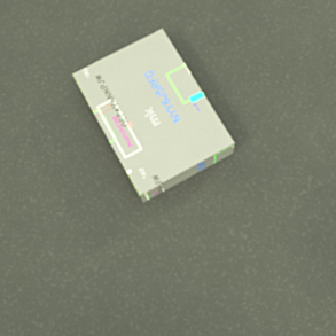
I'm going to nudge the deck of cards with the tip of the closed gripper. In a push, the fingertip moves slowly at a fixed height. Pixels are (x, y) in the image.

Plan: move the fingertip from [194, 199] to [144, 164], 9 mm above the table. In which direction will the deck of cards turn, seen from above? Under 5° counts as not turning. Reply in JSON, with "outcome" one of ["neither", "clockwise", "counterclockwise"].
{"outcome": "clockwise"}
